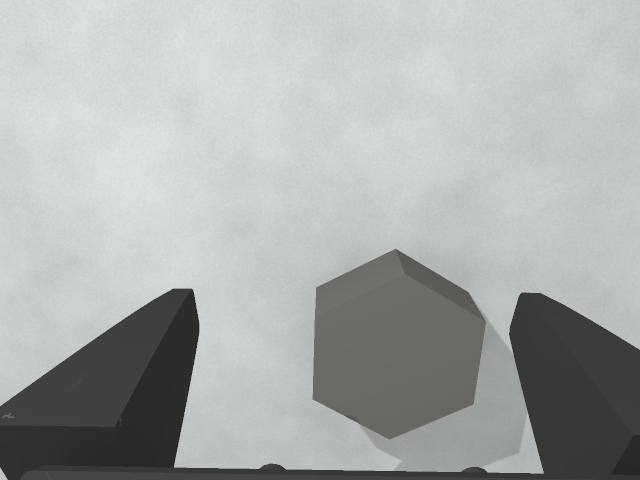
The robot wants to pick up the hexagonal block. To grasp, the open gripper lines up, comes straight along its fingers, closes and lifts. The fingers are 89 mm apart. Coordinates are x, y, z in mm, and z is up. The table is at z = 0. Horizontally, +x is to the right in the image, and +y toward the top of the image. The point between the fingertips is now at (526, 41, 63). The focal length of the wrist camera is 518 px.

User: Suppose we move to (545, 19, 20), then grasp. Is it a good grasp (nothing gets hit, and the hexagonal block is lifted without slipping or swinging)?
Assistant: Yes.

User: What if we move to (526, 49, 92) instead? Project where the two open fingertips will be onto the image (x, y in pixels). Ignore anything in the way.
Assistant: (164, 334) and (561, 340)

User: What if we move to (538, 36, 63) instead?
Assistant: (240, 324) and (555, 328)
